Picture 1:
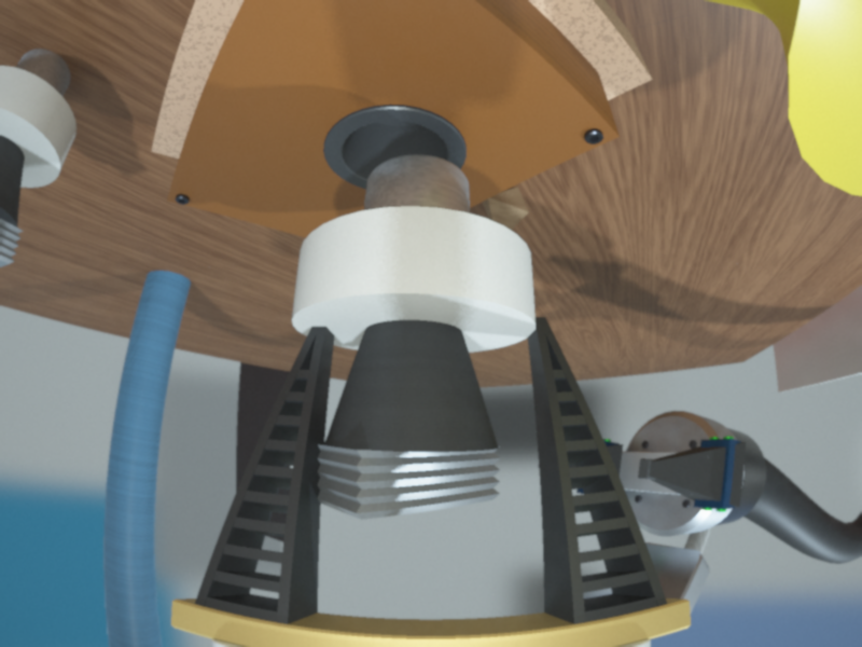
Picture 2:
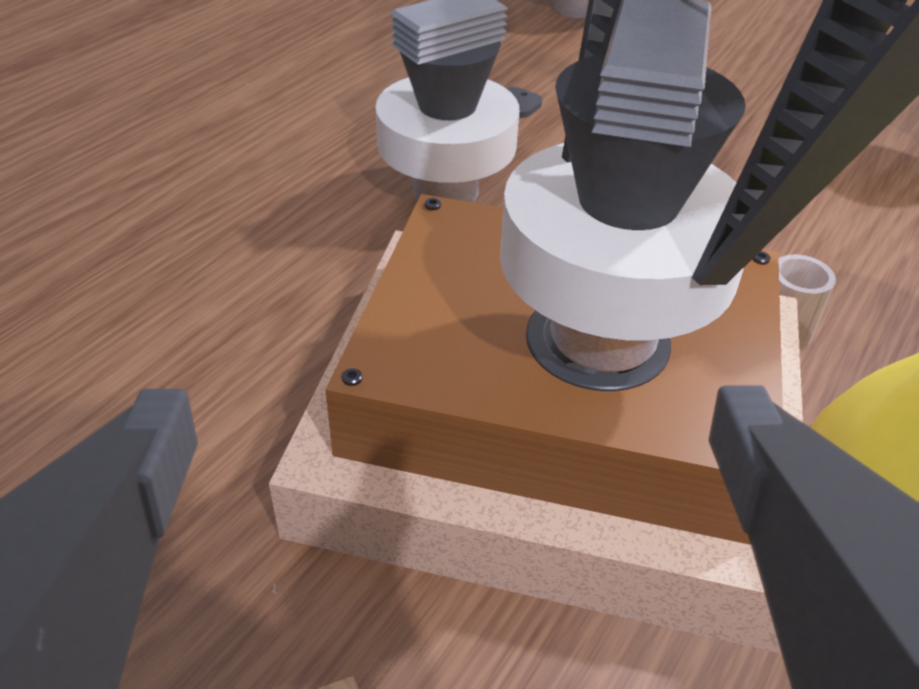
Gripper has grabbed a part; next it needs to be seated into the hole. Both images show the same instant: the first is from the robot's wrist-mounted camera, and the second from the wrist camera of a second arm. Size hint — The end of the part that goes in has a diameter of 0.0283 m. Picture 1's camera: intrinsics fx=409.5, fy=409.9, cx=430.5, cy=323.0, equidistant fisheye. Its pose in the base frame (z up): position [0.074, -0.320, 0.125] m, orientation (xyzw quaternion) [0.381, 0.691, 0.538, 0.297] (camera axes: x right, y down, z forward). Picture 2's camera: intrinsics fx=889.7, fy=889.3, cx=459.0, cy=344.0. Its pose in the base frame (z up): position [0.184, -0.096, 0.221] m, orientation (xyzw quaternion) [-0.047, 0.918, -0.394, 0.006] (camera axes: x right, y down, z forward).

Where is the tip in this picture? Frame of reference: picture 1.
x=417, y=184

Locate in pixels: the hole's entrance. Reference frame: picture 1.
x=394, y=156

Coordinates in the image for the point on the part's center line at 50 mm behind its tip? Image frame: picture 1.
x=412, y=364

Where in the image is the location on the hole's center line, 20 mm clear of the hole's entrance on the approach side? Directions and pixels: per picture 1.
x=391, y=218

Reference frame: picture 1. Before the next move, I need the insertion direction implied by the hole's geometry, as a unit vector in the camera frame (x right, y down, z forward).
[0.00, -0.97, 0.24]

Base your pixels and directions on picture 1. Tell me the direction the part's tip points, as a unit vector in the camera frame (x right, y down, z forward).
[0.01, -0.97, 0.26]

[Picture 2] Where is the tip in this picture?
x=603, y=336

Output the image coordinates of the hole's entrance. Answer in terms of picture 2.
x=598, y=335

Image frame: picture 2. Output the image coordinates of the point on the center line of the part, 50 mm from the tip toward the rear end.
x=634, y=172

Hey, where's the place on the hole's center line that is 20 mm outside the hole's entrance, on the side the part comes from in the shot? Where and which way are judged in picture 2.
x=608, y=279

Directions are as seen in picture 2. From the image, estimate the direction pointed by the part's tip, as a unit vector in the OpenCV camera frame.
[-0.03, 0.74, 0.68]

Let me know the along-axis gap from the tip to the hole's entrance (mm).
7 mm

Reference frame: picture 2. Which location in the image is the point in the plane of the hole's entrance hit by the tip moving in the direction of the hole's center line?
x=599, y=354

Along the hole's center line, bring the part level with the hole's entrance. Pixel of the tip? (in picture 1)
x=418, y=164

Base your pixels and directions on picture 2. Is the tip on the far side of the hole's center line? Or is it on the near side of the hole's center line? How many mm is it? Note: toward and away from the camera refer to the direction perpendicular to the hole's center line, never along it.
Near side, 7 mm

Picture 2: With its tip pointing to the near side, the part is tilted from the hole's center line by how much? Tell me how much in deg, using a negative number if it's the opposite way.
1

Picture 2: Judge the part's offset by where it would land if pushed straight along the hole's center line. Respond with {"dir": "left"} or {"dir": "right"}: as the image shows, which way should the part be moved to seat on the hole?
{"dir": "left"}

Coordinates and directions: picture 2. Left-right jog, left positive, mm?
1 mm
